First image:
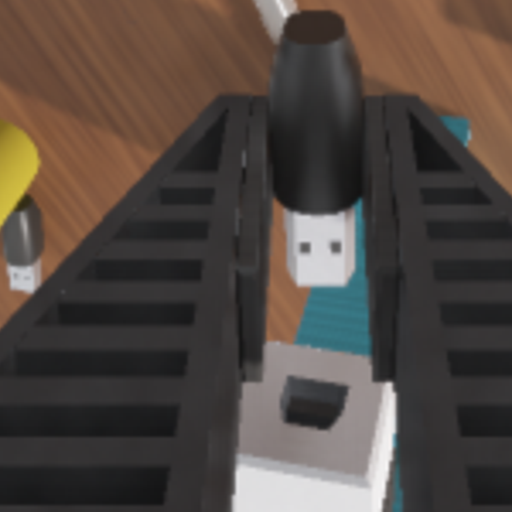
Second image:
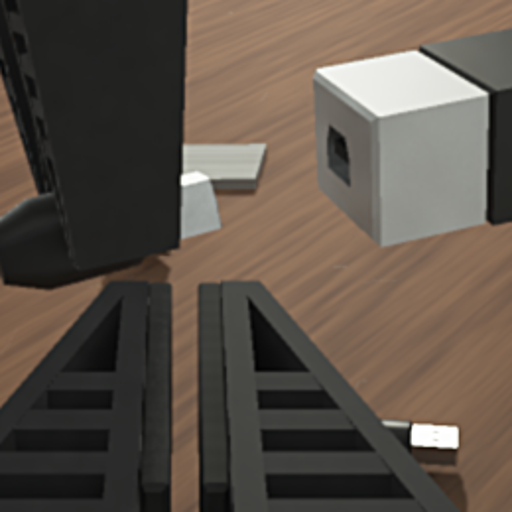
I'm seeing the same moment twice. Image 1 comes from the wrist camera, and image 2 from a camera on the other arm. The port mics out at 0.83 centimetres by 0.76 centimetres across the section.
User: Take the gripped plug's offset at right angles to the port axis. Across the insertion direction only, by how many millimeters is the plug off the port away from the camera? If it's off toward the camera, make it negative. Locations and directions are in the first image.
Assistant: +2.8 mm
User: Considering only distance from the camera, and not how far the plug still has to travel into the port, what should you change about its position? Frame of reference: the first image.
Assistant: Move it closer to the camera
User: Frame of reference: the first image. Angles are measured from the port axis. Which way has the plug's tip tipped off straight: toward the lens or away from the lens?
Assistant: Toward the lens, by 2.7°.
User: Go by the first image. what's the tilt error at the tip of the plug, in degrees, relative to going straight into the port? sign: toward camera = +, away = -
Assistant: +2.7°
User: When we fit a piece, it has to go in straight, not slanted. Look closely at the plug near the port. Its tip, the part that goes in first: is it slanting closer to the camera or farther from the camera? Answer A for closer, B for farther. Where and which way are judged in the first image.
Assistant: A
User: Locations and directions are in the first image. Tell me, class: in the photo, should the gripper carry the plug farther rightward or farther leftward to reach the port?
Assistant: It should carry it farther leftward.
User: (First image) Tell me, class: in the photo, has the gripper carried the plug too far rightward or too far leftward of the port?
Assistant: It has carried it too far rightward.
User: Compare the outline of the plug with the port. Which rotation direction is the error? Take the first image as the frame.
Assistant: Counterclockwise
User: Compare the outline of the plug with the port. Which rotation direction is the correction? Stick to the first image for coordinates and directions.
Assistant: Clockwise
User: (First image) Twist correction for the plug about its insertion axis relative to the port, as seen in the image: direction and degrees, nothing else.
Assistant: clockwise 12.1°
